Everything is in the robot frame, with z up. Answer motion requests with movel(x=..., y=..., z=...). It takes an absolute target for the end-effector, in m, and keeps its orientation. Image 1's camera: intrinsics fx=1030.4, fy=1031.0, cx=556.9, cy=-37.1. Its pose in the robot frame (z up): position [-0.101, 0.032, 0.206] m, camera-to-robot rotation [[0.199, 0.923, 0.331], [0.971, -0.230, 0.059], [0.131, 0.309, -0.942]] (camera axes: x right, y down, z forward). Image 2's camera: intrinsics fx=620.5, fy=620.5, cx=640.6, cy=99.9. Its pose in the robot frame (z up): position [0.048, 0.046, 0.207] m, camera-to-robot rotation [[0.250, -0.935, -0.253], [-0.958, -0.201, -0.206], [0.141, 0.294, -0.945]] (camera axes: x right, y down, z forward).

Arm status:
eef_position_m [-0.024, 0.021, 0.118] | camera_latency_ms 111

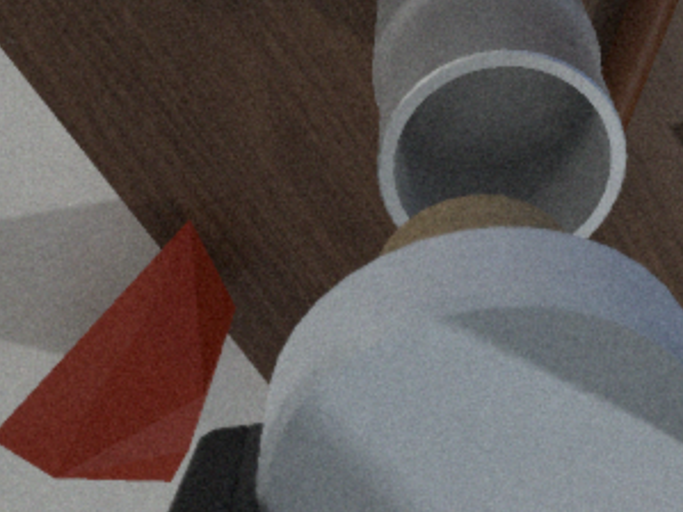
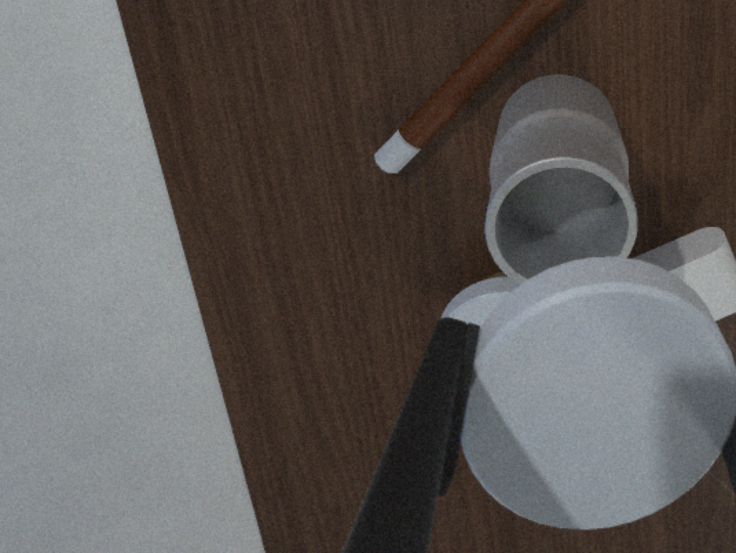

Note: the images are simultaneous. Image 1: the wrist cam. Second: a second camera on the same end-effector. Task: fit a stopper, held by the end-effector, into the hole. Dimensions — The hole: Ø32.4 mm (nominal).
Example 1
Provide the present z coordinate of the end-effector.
0.118 m

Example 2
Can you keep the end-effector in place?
movel(x=-0.024, y=0.021, z=0.118)

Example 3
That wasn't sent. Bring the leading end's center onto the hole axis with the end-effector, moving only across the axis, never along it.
movel(x=-0.021, y=0.026, z=0.118)
